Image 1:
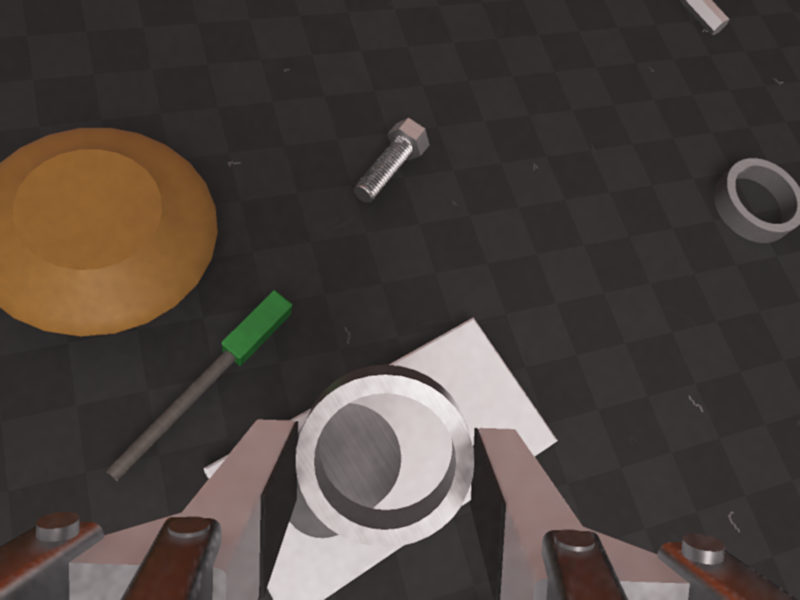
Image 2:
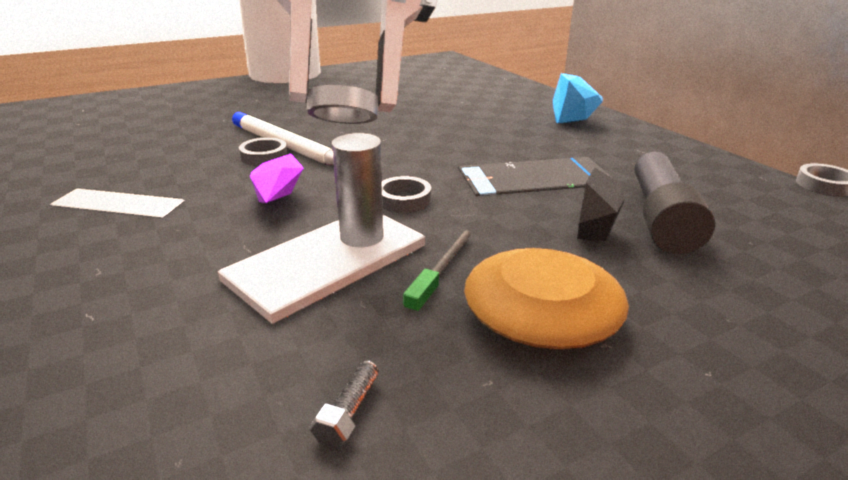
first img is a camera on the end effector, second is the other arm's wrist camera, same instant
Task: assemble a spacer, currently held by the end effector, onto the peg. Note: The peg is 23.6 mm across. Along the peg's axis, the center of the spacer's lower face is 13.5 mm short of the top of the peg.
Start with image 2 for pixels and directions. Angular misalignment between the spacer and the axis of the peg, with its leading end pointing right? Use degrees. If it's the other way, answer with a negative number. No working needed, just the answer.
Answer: -7
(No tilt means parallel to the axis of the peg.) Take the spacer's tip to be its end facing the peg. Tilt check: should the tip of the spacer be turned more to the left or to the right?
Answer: right
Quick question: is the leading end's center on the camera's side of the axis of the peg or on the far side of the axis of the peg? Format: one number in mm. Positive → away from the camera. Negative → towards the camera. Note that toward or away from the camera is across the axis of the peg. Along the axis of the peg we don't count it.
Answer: 0.0
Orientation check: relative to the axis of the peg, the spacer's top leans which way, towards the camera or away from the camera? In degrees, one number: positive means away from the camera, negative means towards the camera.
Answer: 32
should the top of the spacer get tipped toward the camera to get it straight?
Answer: yes
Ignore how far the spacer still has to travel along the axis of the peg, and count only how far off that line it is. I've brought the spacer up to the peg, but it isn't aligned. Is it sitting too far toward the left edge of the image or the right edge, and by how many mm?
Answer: The left edge, 5.9 mm
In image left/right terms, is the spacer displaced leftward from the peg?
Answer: Yes
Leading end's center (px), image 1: (385,446)
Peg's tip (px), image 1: (347,456)
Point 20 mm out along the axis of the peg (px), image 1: (361,435)
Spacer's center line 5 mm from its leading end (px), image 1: (385,454)
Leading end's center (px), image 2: (342,115)
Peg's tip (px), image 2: (356,141)
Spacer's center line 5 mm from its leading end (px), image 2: (342,104)
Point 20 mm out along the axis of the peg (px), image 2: (353,101)
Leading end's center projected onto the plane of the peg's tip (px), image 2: (344,142)
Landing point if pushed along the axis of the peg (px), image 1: (374,459)
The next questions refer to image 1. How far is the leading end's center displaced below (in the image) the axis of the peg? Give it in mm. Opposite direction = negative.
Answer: 0.4
